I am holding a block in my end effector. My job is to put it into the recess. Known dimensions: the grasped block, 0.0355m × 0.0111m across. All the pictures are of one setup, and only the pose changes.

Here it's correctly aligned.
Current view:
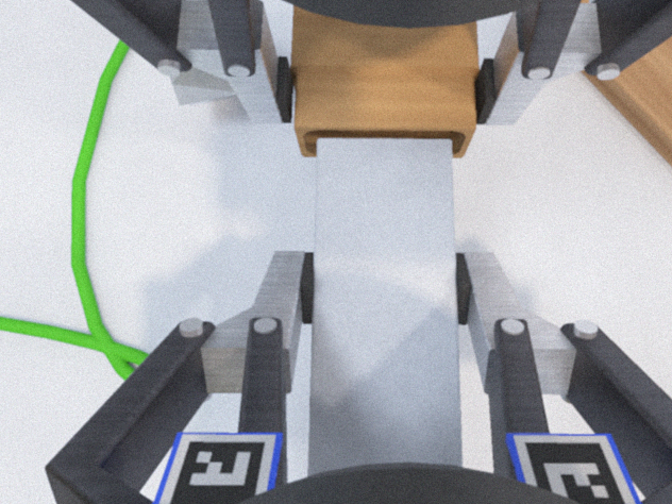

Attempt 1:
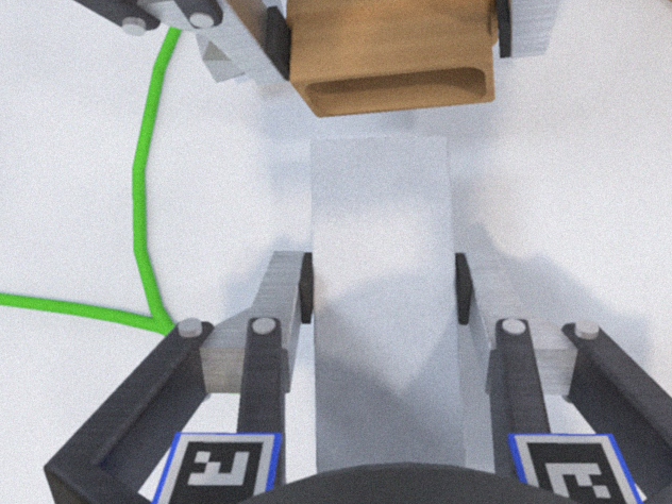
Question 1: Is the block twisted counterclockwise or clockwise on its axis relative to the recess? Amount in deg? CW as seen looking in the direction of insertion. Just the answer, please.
Clockwise, 11.4°
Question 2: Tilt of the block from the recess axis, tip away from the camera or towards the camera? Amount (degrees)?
Towards, 5.5°
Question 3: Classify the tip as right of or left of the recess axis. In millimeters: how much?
Left, 4 mm
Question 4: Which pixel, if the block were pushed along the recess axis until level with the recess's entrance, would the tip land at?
(379, 119)
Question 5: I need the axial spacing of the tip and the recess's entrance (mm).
7 mm

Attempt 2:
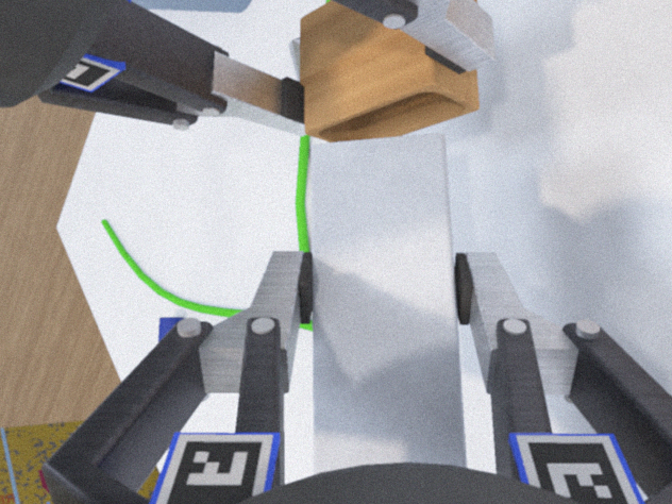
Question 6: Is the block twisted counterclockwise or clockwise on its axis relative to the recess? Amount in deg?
Clockwise, 32.3°
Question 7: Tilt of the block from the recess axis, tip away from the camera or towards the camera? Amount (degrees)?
Away, 0.4°
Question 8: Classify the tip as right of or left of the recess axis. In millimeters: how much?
Left, 3 mm
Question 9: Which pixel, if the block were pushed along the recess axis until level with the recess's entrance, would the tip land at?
(378, 117)
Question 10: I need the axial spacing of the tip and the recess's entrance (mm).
8 mm
